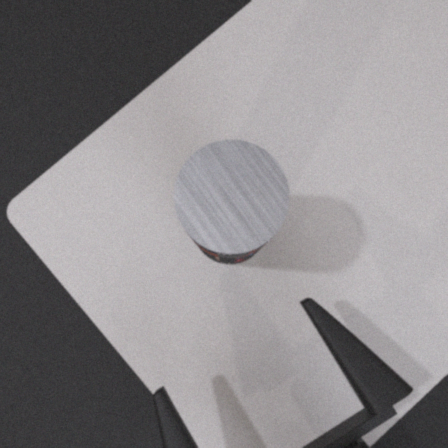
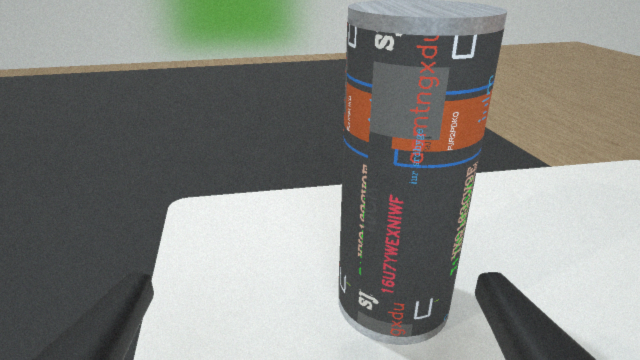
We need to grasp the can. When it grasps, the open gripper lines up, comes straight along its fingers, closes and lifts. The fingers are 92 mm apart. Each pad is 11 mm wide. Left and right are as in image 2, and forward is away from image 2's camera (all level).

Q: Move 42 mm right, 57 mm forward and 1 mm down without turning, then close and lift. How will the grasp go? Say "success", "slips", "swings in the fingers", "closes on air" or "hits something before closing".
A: success

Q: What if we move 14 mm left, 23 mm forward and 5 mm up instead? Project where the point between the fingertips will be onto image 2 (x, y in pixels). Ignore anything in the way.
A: [272, 224]

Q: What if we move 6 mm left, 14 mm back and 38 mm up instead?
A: [288, 190]

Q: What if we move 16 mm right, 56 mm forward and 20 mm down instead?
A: [355, 230]

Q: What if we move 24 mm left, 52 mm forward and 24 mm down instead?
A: [258, 244]
